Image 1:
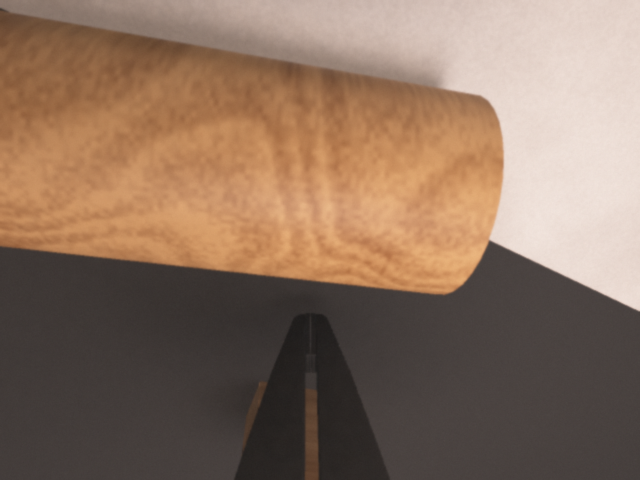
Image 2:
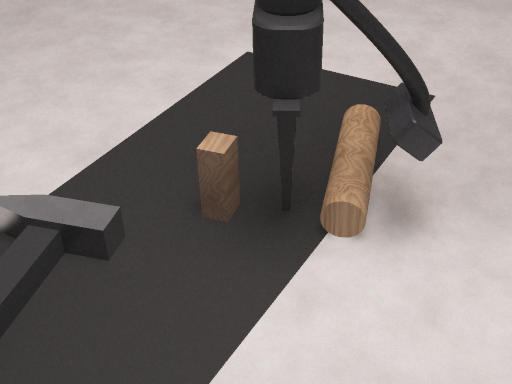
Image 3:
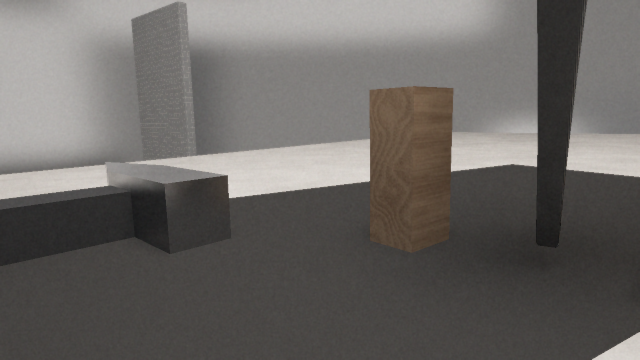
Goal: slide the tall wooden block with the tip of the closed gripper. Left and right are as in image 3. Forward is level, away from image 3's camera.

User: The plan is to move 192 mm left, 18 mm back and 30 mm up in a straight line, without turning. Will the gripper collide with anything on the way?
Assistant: No
